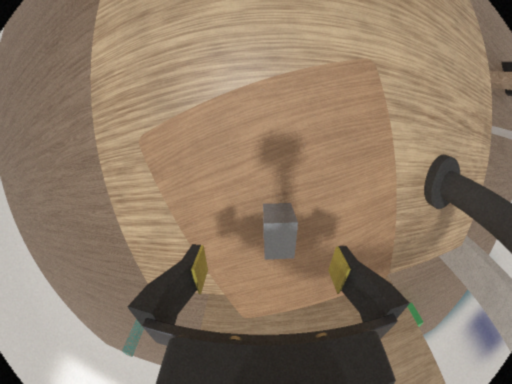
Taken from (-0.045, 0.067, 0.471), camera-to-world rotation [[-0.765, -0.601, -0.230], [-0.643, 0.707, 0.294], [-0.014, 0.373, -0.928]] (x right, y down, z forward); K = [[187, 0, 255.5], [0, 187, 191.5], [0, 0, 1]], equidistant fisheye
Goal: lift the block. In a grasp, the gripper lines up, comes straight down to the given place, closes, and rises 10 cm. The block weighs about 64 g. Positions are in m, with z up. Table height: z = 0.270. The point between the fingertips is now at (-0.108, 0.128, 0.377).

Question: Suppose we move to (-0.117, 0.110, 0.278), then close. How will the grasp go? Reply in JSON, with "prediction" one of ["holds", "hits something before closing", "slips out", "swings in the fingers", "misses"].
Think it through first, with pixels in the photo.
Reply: Open fingertips: (243, 192) and (319, 194)
Their height above the table: 0.008 m
Way in: clear.
Between the pads: nothing. They close 0.003 m to the side of it.
Answer: {"prediction": "misses"}

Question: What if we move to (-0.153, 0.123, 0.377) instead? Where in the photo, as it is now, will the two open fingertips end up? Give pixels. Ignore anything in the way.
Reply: (261, 283) and (365, 275)

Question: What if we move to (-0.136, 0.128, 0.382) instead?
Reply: (237, 282) and (352, 276)

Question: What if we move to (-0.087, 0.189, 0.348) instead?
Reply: (164, 259) and (255, 266)

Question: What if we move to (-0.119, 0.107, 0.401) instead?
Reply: (234, 276) and (377, 268)
